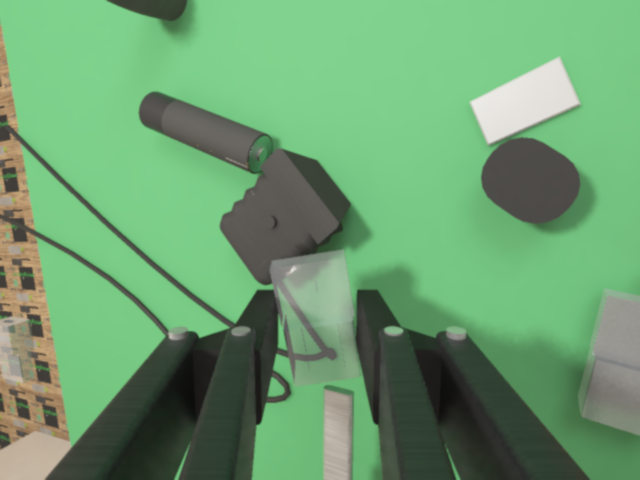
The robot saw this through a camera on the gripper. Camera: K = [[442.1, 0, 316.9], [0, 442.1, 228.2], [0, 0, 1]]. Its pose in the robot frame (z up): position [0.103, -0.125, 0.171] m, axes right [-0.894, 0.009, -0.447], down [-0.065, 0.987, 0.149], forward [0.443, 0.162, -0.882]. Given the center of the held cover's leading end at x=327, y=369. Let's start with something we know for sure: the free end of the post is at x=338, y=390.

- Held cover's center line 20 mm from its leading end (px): x=318, y=318
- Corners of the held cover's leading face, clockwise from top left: x=296, y=362, x=357, y=353, x=362, y=377, x=294, y=387
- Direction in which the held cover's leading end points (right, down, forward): [0.16, 0.95, 0.26]
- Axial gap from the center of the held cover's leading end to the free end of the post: 8.6 mm
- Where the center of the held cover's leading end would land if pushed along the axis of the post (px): x=327, y=392
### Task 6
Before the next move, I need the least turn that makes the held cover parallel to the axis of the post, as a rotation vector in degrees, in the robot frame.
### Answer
[9, 0, -6]
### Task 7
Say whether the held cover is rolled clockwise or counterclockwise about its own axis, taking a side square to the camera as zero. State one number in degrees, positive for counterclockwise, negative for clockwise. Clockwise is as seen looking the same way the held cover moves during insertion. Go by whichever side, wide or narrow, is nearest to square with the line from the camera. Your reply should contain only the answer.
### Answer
-4
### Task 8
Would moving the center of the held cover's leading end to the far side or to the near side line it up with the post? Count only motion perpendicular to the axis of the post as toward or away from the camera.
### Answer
Far side
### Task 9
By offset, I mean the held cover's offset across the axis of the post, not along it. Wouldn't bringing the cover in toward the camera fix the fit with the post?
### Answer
No
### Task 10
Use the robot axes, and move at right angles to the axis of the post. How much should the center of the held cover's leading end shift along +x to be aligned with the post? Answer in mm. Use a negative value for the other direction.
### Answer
-2.9
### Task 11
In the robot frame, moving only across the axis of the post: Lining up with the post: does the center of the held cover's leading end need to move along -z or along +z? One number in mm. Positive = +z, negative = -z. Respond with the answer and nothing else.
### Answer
-3.4
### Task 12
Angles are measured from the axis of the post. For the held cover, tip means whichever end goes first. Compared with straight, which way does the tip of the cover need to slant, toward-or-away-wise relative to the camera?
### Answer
Toward the camera
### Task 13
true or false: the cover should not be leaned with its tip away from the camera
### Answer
true
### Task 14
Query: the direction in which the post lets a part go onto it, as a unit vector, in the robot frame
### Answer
[0.01, 1.00, 0.00]
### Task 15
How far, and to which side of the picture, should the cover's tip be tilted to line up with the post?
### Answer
9° to the left
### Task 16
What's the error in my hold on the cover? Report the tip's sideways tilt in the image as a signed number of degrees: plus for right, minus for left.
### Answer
9°
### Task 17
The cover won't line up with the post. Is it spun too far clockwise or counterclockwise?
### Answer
It's spun 27° too far counterclockwise.
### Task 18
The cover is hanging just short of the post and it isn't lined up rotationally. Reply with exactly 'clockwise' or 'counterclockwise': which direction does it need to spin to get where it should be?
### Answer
clockwise
